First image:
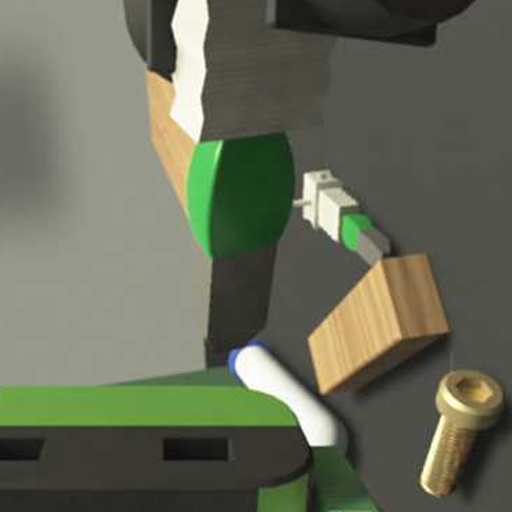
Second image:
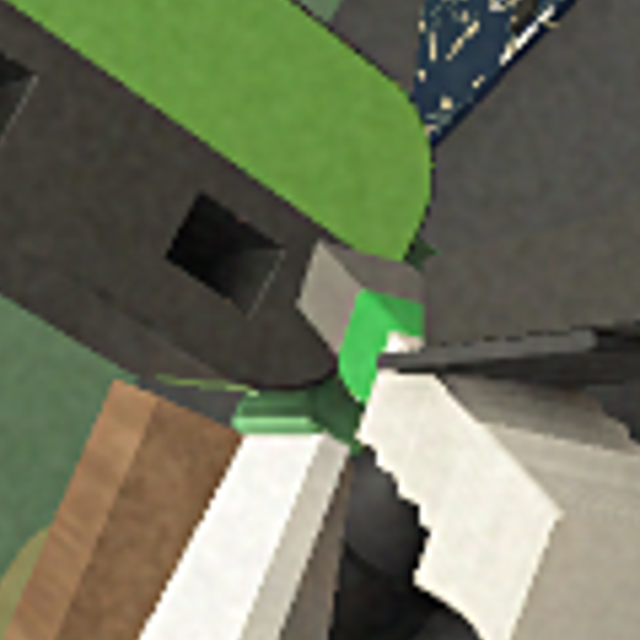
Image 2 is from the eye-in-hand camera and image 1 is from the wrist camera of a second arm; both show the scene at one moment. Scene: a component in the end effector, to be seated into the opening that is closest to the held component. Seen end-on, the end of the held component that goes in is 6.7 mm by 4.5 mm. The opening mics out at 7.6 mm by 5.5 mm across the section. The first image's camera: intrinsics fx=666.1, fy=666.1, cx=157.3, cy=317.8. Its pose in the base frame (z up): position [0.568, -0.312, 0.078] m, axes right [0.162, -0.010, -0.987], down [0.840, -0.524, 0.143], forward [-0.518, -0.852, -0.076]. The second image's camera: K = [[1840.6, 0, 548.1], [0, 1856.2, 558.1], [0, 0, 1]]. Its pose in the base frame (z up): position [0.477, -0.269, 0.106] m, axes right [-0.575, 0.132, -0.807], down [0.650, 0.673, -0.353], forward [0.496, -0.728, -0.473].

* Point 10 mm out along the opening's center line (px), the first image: (199, 365)
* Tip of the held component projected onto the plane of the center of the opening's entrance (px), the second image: (259, 270)

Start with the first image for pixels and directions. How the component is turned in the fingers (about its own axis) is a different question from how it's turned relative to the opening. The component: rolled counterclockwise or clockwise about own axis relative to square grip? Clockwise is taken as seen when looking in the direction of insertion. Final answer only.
Clockwise

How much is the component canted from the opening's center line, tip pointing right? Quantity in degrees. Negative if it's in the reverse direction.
-2

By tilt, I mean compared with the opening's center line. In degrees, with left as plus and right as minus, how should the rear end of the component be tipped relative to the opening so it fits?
+2°
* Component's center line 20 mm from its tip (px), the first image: (241, 174)

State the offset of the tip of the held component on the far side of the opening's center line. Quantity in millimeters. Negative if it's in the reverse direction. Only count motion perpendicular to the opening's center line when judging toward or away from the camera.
1

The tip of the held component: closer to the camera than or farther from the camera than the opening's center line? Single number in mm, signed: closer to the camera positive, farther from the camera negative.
-1

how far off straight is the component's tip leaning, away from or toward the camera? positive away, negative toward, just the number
+21°

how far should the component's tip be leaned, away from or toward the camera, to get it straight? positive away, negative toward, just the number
-21°
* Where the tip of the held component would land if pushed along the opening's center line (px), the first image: (222, 447)
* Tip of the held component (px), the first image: (225, 344)
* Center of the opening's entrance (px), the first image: (197, 448)
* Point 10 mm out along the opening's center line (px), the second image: (289, 251)
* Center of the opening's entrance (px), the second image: (226, 253)

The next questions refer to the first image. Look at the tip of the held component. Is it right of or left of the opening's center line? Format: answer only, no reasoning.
Right

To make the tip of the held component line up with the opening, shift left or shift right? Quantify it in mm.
3 mm left
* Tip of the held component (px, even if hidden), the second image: (339, 269)
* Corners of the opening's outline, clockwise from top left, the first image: (163, 437), (228, 437), (233, 460), (164, 460)

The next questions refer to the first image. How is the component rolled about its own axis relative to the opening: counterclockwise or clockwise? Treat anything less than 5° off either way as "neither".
Counterclockwise
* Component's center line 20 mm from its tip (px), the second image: (436, 374)

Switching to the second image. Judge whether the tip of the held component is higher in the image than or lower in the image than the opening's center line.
Lower

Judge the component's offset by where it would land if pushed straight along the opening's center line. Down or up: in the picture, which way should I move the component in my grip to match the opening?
up
